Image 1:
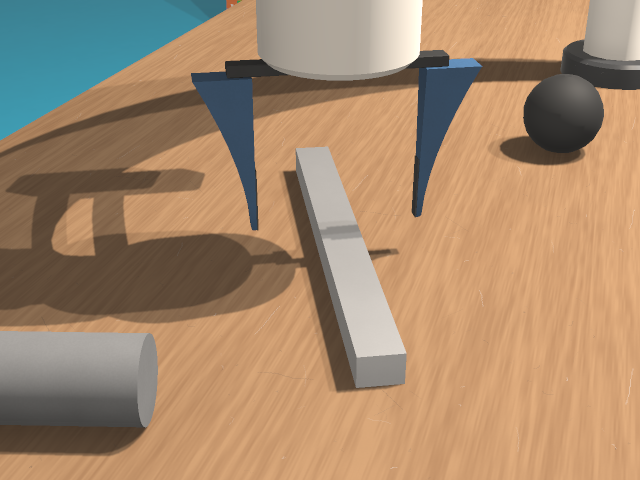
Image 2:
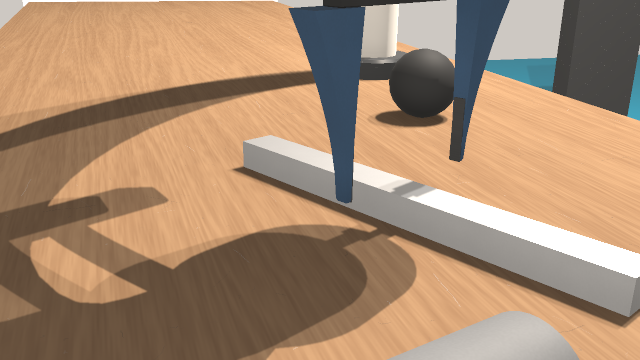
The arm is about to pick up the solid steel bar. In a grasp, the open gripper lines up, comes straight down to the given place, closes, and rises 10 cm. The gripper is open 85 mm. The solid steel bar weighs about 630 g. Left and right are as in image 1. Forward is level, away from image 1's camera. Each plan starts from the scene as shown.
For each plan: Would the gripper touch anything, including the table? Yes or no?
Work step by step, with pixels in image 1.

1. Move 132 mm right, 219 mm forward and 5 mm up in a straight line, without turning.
Path of the gripper's tip: (336, 221) to (506, 83)
Height above the table: 21 mm to 26 mm
After 166 mm, a finger hits the ball at (526, 114).
Answer: Yes

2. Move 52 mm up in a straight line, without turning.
Path of the gripper's tip: (336, 221) to (337, 130)
Height above the table: 21 mm to 73 mm
Nothing is in the way.
Answer: No

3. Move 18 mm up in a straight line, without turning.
Path of the gripper's tip: (336, 221) to (336, 191)
Height above the table: 21 mm to 39 mm
Nothing is in the way.
Answer: No
